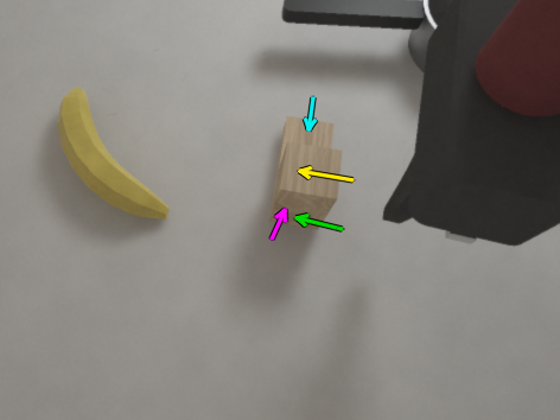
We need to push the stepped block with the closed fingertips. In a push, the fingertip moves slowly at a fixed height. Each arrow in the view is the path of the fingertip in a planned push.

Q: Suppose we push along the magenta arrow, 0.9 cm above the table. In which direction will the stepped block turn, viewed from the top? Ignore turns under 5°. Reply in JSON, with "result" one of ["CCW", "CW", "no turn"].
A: {"result": "no turn"}
